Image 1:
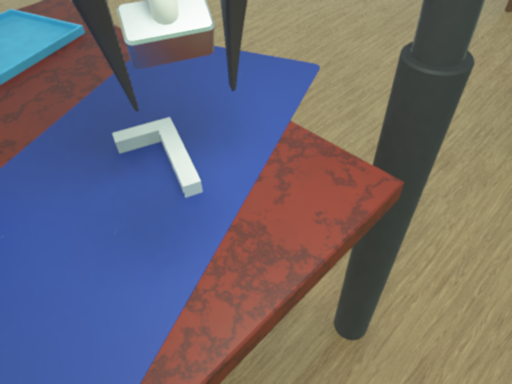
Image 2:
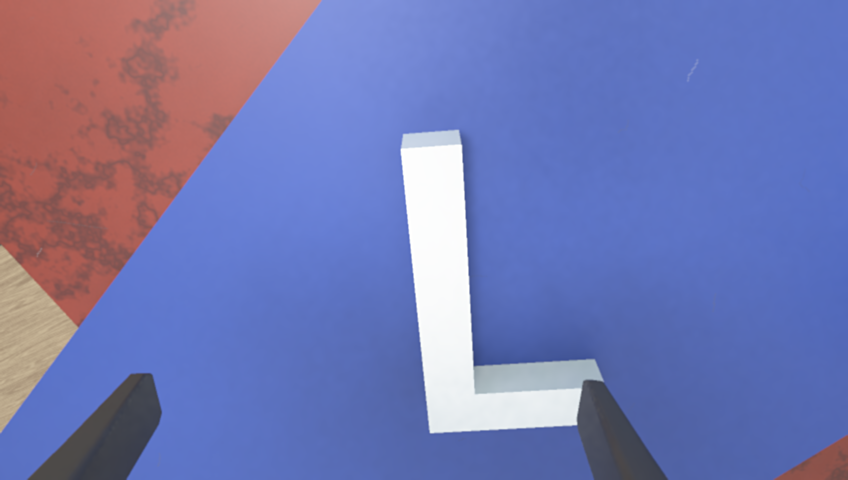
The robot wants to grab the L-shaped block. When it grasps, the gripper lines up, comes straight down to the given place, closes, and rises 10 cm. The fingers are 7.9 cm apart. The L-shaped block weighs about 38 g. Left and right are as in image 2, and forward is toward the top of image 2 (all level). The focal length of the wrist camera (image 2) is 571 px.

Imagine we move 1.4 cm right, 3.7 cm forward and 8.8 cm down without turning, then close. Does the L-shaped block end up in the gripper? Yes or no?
No

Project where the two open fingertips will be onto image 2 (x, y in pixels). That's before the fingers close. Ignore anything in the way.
(306, 91) and (573, 95)

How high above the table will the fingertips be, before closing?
0.3 cm
